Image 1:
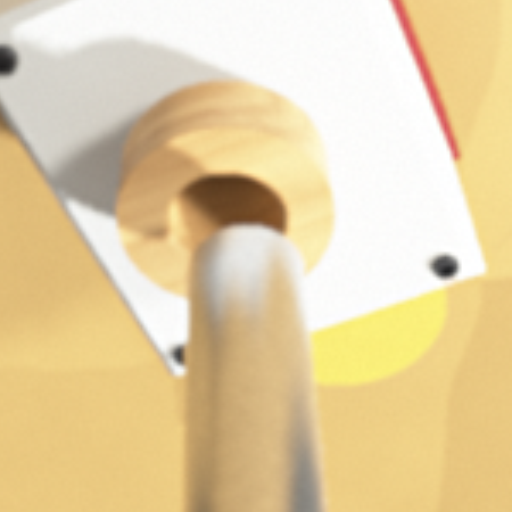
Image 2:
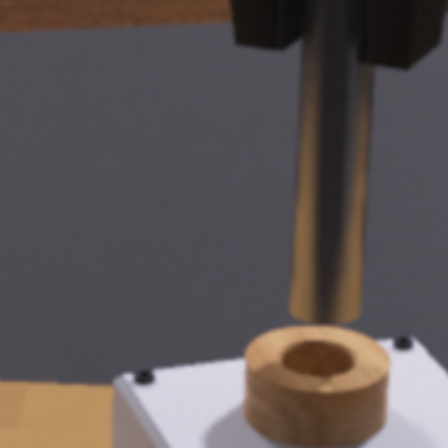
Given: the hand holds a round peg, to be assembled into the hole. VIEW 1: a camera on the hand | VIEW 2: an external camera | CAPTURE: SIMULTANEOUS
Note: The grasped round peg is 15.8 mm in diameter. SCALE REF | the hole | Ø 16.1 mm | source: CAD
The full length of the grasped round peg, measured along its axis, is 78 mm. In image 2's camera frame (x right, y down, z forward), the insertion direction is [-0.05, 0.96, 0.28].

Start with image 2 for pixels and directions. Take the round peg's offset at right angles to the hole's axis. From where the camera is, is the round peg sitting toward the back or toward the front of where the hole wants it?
back
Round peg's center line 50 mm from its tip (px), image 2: [336, 89]
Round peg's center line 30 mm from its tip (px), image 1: [251, 436]
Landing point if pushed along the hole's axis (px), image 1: [243, 226]
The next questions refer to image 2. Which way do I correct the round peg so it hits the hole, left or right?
left
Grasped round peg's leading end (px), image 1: [245, 273]
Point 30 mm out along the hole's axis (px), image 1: [229, 368]
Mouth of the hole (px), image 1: [226, 222]
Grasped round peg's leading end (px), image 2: [324, 309]
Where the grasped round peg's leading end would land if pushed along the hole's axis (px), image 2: [322, 353]
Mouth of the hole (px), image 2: [318, 358]
